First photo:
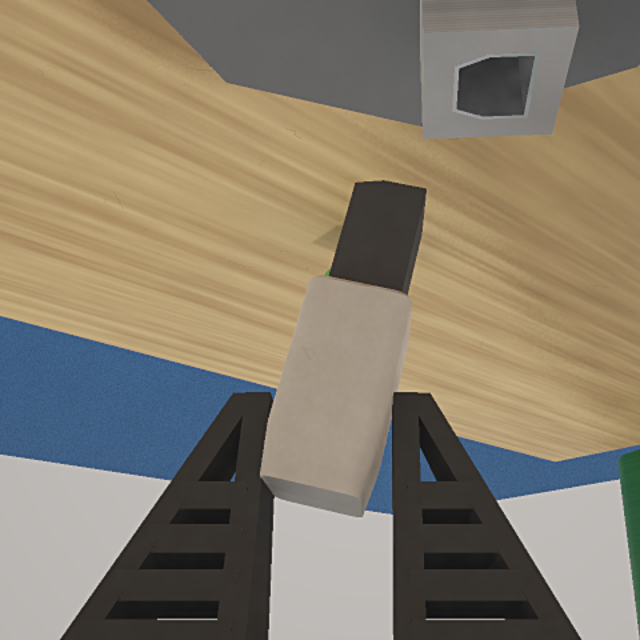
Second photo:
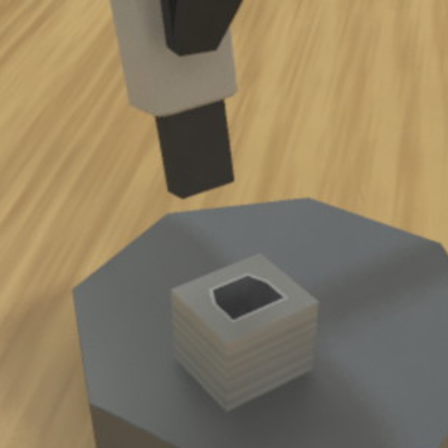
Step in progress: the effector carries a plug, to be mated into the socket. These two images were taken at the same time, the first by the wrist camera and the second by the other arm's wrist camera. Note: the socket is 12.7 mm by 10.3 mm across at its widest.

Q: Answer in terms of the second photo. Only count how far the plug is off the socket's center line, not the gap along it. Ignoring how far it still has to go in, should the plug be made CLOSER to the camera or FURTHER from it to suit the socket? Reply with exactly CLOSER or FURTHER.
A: CLOSER
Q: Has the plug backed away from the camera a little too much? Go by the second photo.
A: Yes
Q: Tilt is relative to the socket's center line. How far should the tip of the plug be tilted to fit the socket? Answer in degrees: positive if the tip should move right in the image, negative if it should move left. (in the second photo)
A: -7.5°
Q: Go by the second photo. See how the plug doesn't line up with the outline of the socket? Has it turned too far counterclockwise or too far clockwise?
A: clockwise
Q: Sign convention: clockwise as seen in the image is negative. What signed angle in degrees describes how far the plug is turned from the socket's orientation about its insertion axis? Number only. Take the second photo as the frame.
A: -2.9
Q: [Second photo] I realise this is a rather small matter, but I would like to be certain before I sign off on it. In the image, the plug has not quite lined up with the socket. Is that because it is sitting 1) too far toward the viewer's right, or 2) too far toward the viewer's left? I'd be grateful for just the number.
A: 2
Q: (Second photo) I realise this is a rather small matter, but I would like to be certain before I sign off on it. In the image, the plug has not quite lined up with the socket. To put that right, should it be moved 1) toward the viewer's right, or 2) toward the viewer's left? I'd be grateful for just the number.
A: 1
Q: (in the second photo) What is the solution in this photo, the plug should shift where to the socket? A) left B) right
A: B
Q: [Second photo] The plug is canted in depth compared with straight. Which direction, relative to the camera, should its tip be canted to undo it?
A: Away from the camera
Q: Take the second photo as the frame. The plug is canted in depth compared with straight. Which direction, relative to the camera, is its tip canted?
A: Toward the camera
